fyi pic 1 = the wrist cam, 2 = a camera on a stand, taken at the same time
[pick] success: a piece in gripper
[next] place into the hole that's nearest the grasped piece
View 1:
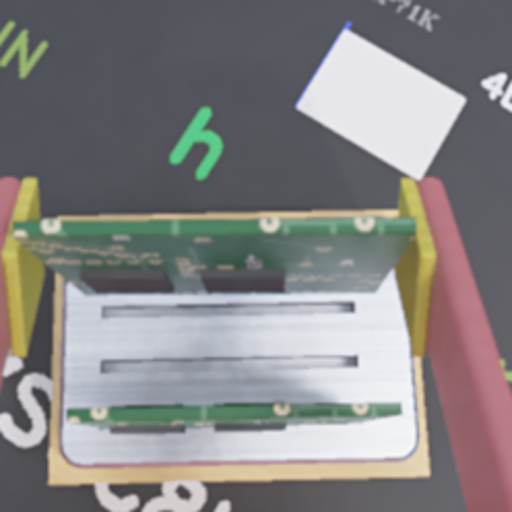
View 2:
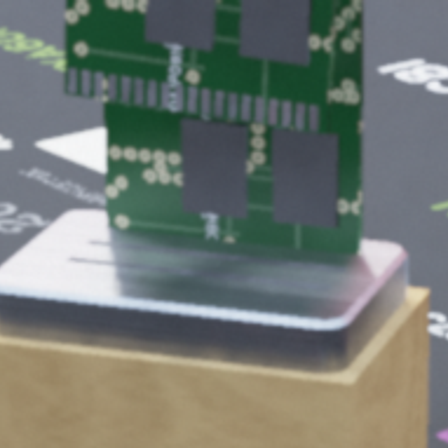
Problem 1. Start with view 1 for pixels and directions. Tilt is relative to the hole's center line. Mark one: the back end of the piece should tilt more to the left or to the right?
right
